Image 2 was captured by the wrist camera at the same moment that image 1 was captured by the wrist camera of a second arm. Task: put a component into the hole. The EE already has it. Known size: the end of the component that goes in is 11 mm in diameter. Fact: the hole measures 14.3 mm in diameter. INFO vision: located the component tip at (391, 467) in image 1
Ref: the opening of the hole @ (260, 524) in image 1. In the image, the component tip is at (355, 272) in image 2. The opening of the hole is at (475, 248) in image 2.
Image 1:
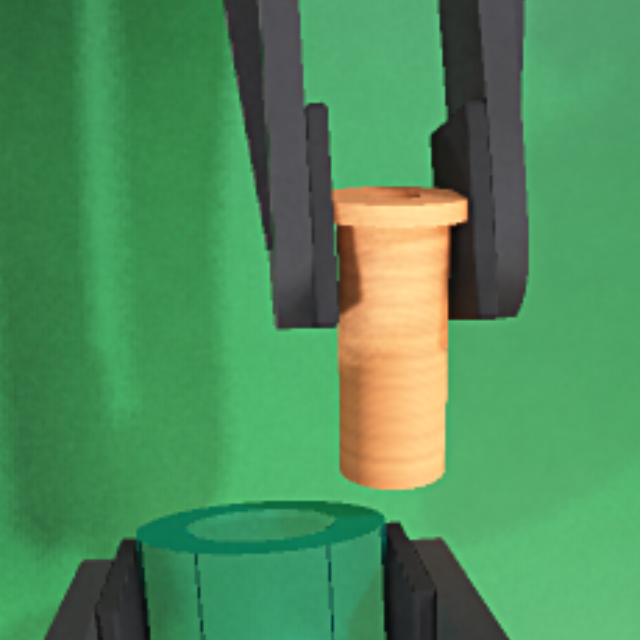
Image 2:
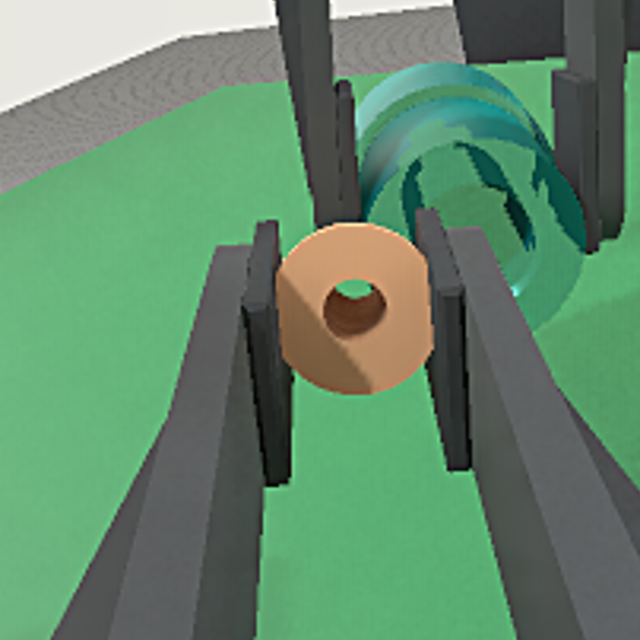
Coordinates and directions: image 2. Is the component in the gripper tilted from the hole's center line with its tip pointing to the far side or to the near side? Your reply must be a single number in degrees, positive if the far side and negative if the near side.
+15

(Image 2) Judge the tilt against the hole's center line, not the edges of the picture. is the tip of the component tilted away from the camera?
yes

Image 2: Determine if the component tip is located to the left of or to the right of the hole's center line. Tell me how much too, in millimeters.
left, 13.9 mm

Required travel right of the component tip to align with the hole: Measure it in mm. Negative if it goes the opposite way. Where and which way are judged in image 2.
+13.9
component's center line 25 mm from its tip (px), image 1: (393, 231)
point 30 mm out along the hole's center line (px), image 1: (243, 236)
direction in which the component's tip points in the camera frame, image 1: [0.02, 0.95, 0.32]
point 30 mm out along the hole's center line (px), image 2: (520, 359)
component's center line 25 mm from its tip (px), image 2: (355, 305)
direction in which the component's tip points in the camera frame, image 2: [-0.06, 0.08, 1.00]
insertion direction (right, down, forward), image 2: [-0.09, -0.18, 0.98]
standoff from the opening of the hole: 5.1 mm
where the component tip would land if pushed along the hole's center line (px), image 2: (353, 256)
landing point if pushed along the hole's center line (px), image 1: (393, 515)
